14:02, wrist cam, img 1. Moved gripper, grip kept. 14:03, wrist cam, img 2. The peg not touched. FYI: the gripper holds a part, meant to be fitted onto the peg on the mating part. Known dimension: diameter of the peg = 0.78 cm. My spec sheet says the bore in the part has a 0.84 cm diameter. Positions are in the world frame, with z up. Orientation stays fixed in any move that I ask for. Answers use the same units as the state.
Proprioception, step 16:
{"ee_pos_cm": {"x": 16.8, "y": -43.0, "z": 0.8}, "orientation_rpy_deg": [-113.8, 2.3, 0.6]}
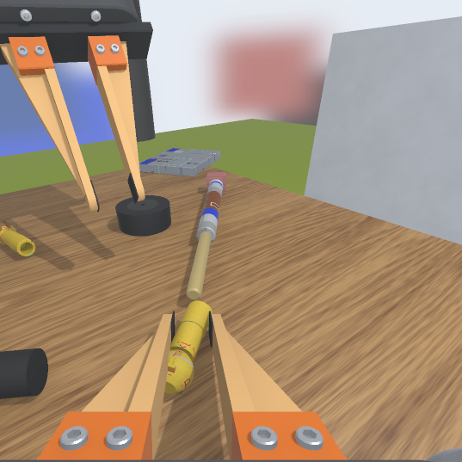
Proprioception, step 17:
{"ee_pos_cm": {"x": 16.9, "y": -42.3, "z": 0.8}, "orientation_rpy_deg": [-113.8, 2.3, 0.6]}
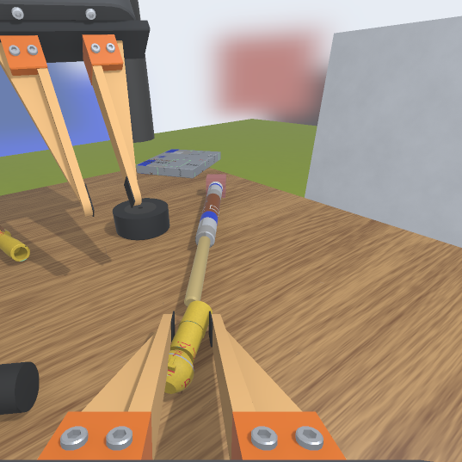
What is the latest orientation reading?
[-113.8, 2.3, 0.6]
